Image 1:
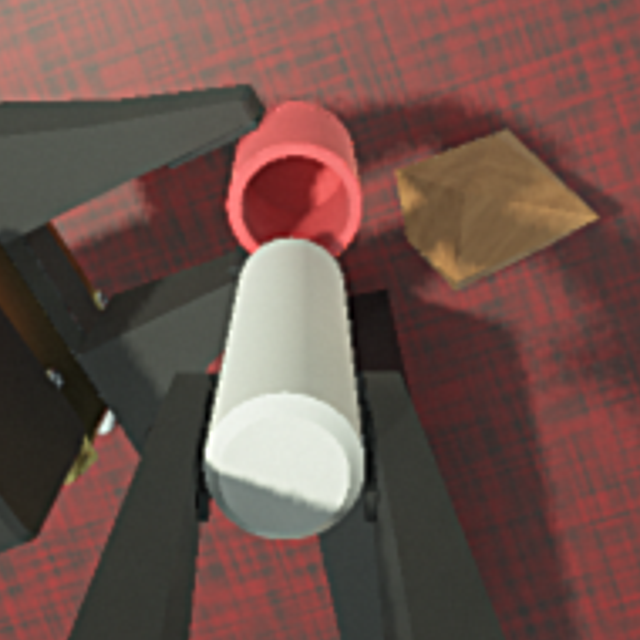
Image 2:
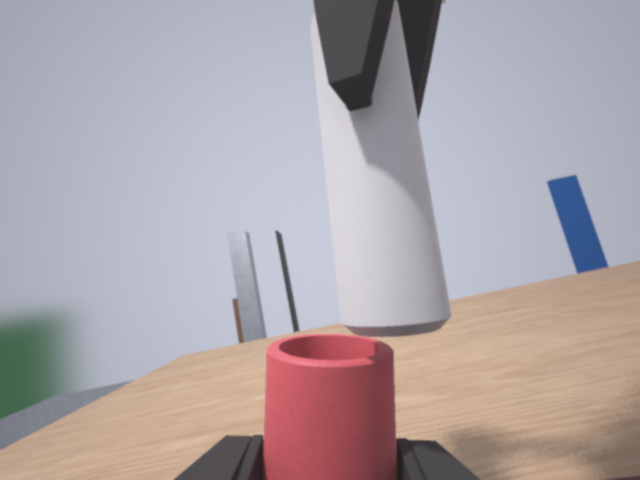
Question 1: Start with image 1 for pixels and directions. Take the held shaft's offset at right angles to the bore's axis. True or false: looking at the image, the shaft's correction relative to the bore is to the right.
True
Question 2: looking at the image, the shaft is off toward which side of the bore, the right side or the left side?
the left side
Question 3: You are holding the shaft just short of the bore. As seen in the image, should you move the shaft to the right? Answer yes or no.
Yes
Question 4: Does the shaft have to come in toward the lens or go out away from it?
in
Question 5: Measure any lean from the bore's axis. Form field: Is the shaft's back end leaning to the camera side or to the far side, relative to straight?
The back end leans 6° to the camera side.
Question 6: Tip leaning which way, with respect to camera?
Away from the camera.
